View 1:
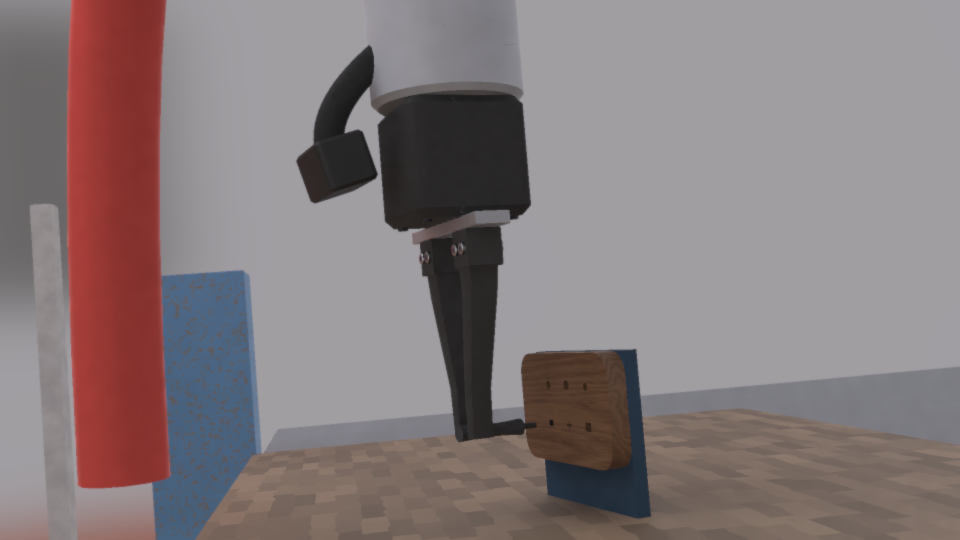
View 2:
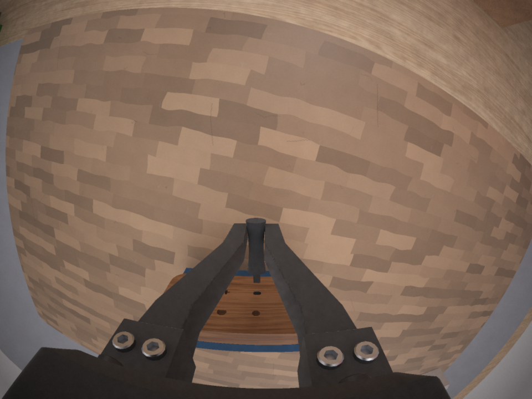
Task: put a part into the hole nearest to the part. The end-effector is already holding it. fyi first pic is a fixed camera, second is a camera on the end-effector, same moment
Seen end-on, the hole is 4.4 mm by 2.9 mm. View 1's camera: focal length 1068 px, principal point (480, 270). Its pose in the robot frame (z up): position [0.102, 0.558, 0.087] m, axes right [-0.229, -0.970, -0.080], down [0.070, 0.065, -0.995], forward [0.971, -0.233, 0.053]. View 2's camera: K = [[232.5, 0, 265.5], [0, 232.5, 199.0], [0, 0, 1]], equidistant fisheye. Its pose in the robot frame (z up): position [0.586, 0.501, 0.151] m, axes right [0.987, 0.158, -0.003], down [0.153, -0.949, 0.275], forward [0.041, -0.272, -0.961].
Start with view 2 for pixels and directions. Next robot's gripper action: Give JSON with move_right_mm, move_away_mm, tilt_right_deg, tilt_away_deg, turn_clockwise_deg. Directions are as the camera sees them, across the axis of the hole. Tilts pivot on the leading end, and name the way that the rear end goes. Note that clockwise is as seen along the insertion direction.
{"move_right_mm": 0.0, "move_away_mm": 0.0, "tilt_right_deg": 0, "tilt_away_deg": 0, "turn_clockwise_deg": 0}
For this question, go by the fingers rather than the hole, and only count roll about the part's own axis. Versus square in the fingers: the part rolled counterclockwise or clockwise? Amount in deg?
Unclear from this view: probably between 15° clockwise and 20° counterclockwise. A closer look or another angle would help.
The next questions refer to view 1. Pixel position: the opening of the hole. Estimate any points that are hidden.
(551, 422)
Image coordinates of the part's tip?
(534, 424)
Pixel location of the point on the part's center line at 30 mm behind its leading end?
(476, 431)
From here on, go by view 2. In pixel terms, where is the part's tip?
(256, 281)
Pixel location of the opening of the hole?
(257, 293)
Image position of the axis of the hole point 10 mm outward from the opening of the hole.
(256, 280)
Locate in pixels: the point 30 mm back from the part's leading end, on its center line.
(256, 235)
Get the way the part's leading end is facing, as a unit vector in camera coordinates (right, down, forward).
[0.00, 0.96, 0.28]
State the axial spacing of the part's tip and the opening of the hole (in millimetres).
8.7 mm
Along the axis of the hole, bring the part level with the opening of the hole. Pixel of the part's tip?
(257, 293)
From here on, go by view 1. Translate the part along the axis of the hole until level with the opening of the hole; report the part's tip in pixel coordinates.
(551, 422)
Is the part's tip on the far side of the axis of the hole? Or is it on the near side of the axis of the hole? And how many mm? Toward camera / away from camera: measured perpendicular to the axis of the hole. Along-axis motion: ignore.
0.0 mm
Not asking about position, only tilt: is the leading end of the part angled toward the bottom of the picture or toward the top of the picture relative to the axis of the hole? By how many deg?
0°
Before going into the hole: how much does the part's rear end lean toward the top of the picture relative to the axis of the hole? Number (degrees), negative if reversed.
0
